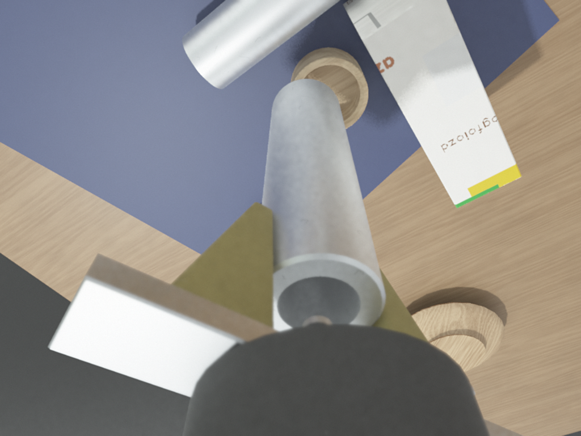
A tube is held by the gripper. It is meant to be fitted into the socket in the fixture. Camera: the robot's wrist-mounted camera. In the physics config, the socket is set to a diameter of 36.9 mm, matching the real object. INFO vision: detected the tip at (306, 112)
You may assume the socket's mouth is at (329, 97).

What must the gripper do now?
Shift the tube 13.7 mm right and 8.4 mm away from the camera. Then slide it straight in.

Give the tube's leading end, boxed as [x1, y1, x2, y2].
[272, 79, 340, 143]

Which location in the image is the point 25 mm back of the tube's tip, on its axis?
(307, 134)

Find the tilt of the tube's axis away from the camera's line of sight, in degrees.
22 degrees

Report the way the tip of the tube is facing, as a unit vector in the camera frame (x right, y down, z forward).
[0.00, -0.58, 0.81]

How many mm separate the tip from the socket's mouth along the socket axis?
38.0 mm

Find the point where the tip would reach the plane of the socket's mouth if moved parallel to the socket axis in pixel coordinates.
(304, 87)
